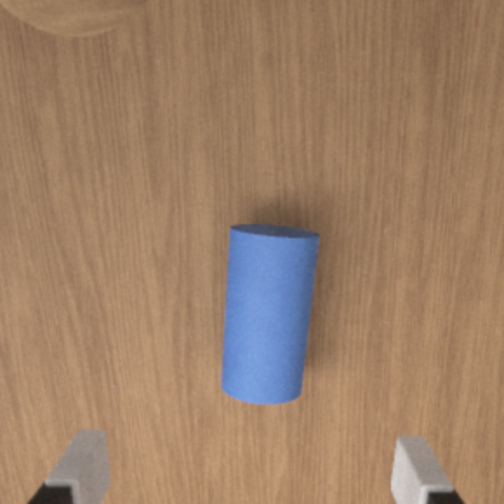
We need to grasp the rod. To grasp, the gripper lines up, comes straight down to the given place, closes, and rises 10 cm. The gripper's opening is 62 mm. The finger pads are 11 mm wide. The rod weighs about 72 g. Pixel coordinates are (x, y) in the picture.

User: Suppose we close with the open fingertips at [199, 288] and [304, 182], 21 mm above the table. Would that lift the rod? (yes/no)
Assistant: no
